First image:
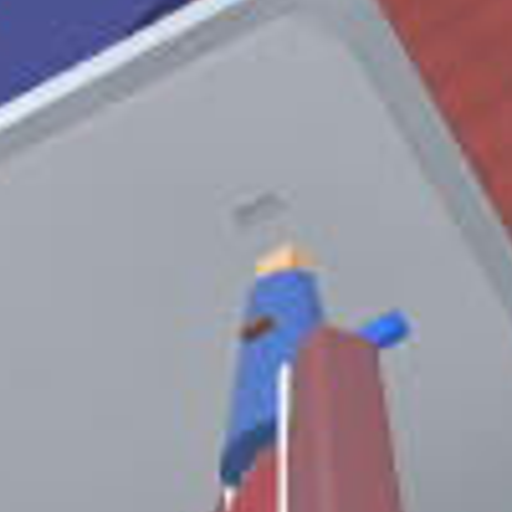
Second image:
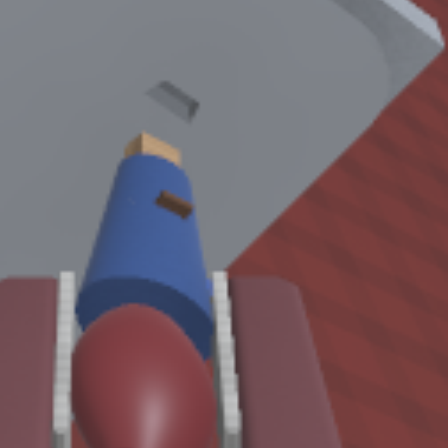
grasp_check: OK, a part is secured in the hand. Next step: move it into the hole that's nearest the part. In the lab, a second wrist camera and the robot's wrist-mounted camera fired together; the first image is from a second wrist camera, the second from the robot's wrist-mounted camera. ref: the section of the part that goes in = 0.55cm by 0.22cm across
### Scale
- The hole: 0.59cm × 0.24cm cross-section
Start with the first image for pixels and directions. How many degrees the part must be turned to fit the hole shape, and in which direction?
8° clockwise
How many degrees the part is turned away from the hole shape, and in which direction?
8° counterclockwise
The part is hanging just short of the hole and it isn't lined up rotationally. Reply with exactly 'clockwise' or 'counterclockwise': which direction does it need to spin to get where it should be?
clockwise
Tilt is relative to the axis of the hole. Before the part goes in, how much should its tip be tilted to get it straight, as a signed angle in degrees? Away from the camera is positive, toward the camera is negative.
+4°
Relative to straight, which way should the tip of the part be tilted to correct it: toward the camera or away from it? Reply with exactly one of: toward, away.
away
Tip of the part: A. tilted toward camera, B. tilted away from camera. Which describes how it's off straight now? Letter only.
A
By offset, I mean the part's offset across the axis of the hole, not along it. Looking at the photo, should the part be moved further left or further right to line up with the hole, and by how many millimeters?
Further left, 2.1 mm
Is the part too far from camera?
Yes
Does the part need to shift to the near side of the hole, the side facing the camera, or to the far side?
near
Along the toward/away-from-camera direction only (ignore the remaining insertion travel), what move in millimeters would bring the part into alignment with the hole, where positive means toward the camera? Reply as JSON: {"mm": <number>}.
{"mm": 2.9}
